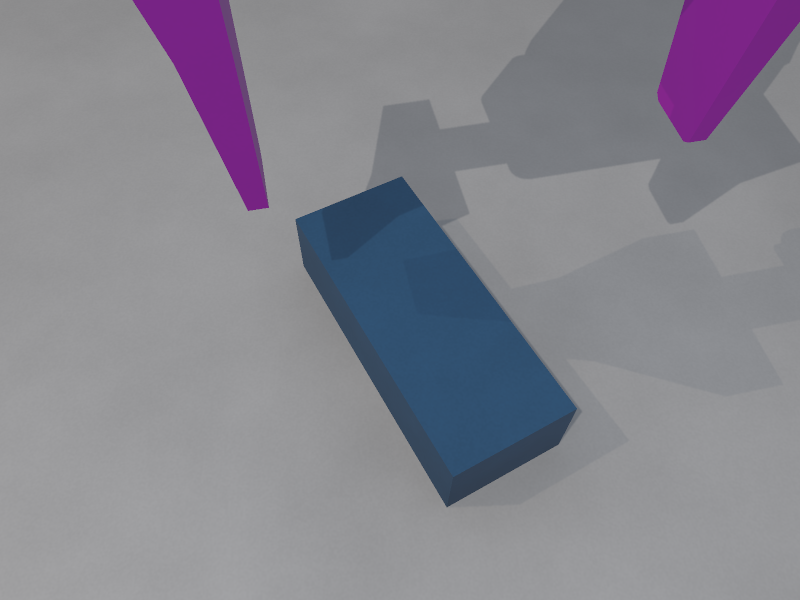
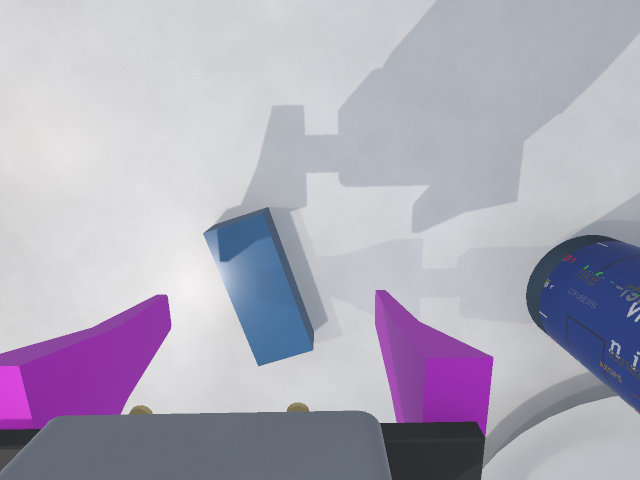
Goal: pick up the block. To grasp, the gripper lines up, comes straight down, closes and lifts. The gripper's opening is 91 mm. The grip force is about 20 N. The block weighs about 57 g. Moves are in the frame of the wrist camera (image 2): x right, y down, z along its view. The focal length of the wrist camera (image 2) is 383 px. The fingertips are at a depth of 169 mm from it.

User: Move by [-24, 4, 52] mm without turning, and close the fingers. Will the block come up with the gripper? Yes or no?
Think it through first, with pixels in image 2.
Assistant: Open fingertips: [164, 301] and [321, 298]
Their height above the table: 15 mm
Way in: clear.
The fingers overlap it by 7 mm from their tips.
Width at the pads: 35 mm
Once gripped, the pads press on it about 5° from head-on.
Weight: about 57 g
Center of mass: [263, 286], 6 mm horizontally from the middle of where it's gripped
The pads can hold that.
Answer: Yes
